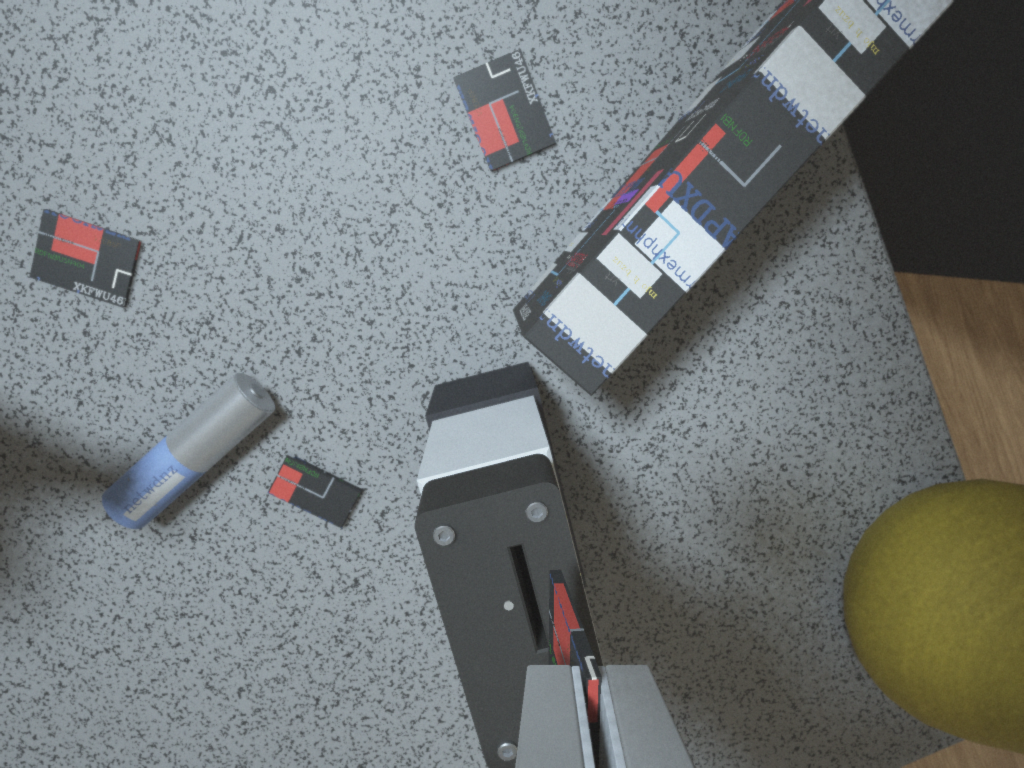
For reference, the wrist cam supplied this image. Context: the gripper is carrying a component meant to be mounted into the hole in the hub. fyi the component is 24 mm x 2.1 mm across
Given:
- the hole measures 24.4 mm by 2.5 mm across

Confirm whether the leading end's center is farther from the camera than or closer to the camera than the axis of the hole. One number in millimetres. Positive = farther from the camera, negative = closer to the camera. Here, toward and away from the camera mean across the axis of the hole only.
-2.8

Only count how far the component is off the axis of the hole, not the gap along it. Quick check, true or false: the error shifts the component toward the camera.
True

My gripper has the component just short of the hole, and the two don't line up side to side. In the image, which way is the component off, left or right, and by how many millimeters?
Right, 3.8 mm

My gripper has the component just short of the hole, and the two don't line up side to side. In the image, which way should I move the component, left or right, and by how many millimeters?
Left, 3.8 mm

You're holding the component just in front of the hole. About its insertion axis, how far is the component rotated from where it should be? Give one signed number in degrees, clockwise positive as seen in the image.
+14°

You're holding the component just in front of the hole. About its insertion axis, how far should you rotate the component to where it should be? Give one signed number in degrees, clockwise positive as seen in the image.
-14°

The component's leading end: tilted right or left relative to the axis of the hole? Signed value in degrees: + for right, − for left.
-4

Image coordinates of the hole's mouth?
(529, 599)

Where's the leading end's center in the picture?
(554, 629)

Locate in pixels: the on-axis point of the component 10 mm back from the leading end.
(564, 662)

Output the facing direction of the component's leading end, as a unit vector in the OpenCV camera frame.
[-0.11, -0.20, 0.97]

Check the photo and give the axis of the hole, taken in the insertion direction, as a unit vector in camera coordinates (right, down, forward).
[-0.04, -0.21, 0.98]

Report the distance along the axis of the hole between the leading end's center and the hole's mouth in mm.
16.6 mm

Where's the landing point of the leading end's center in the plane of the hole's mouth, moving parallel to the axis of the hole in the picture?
(546, 584)

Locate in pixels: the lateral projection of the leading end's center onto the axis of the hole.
(536, 646)
